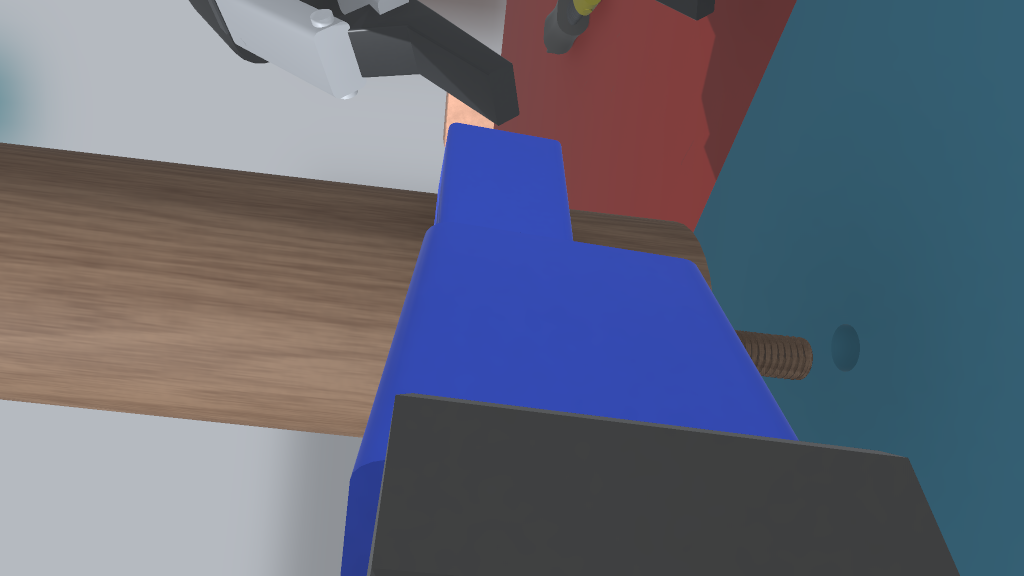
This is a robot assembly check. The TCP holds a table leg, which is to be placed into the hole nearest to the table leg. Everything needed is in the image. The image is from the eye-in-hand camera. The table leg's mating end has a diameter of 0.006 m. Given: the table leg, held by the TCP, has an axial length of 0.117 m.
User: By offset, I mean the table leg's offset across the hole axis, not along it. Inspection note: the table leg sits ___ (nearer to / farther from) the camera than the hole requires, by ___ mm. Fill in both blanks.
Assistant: Nearer to, 2.5 mm
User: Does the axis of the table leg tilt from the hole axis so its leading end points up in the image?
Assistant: No
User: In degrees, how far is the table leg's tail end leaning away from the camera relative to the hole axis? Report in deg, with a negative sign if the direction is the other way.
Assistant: -2
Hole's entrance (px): (845,347)
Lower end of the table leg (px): (800,359)
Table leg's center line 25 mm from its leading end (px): (627,339)
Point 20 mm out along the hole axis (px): (711,341)
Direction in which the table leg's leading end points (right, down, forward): [0.97, 0.12, 0.19]
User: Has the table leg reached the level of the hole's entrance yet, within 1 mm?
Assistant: No
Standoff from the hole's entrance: 8.2 mm
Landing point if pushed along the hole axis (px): (856,361)
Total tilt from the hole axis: 4 deg
